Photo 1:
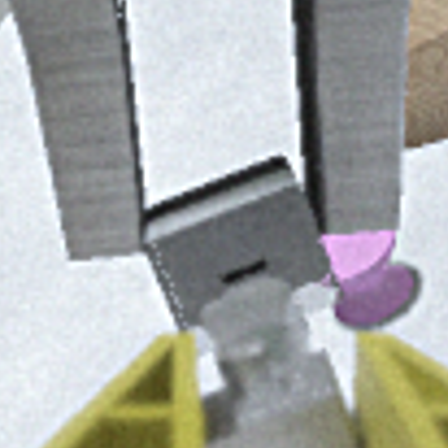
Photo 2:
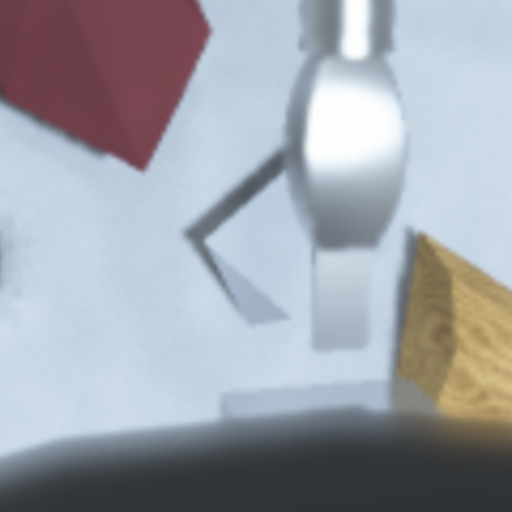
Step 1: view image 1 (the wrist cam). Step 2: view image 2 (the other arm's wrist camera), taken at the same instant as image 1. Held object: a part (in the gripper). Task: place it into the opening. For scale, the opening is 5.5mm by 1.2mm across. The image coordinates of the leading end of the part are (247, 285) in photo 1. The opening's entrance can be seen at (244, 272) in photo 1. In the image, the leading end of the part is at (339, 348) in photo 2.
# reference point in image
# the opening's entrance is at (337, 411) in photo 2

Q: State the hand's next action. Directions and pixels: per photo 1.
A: It's lined up and straight, so guide it straight in.
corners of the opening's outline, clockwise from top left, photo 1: (220, 276), (265, 258), (269, 268), (224, 285)
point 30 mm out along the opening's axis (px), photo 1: (261, 349)
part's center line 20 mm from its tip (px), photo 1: (257, 337)
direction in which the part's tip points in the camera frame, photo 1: [0.01, -0.34, 0.94]
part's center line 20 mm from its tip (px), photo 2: (345, 131)
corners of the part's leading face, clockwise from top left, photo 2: (310, 349), (365, 345), (368, 348), (312, 352)
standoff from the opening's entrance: 6.1 mm
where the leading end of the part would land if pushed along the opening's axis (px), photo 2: (337, 411)
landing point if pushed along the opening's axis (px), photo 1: (244, 272)
